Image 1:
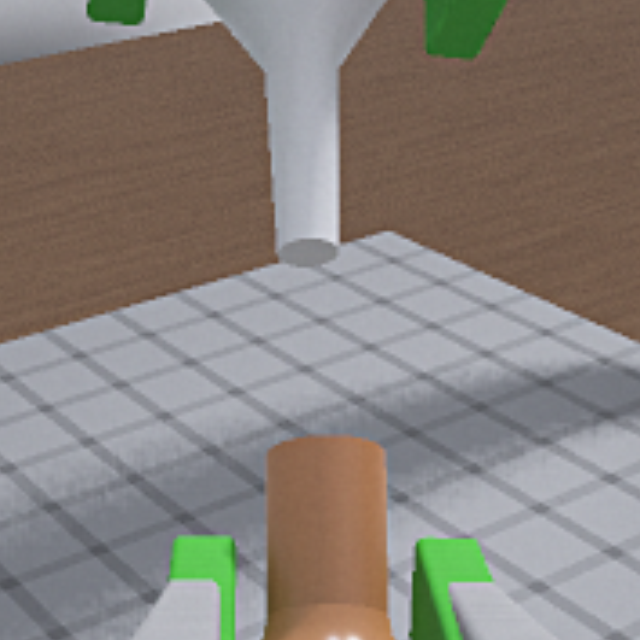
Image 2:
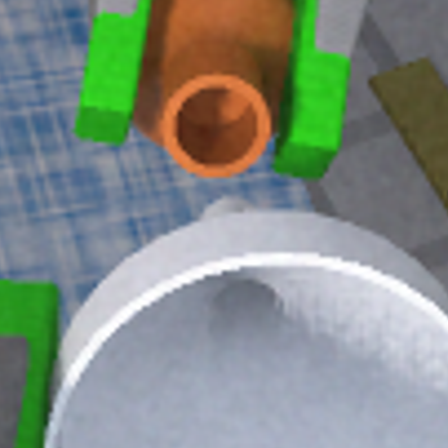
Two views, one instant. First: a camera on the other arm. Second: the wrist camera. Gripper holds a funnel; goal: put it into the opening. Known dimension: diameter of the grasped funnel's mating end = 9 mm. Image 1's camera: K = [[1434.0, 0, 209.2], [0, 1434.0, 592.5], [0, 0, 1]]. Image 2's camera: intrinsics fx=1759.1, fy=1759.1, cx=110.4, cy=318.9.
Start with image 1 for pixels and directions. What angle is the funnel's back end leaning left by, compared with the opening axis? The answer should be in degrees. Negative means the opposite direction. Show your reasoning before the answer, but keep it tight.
Tip at [308, 253]
30 mm back along its center line: [300, 28]
If it were straight, that would be at [306, 28]
The difference has a component of 6.2 px left
At about 8.22 px/mm, that's 6.2 / 8.22 = 0.8 mm
Its back end leans asin(0.8 / 30) = 2° that way, so its tip points right
Answer: 2

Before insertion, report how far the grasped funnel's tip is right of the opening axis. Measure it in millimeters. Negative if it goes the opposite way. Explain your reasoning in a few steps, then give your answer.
Tip at [308, 253], opening at [325, 455]
Gap along the axis ≈ 26.3 mm
Pushed straight in, it lands at [309, 466]
Its miss has a component of 16.2 px left
Scale that way ≈ 9.01 px/mm
Offset = 16.2 / 9.01 = 1.8 mm
Answer: -1.8

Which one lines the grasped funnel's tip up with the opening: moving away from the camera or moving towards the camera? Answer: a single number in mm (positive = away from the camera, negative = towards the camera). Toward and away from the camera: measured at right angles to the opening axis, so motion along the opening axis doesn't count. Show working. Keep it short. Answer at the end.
Image 1: tip at [308, 253], opening at [325, 455]
Image 2: tip at [230, 228], opening at [216, 126]
Let g be the gap along the axis, d the offset away from image 1's camera, and s the offset to the right in image 1
s ≈ -1.8 mm
In image 1 it looks 23.6 mm out along the axis: 0.94 g - 0.33 d = 23.6
In image 2 it looks 11.1 mm out along the axis: 0.28 g + 0.9 d - 0.33 s = 11.1
Solving: g = 26.3 mm, d = 3.5 mm
Answer: -3.5
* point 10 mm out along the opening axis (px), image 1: [325, 371]
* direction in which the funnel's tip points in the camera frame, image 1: [0.02, 0.97, -0.24]
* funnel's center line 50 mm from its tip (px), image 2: [268, 432]
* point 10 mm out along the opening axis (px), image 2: [218, 151]
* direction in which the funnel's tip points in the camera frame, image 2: [0.00, -0.38, 0.92]
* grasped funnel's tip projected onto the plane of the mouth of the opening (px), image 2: [223, 156]
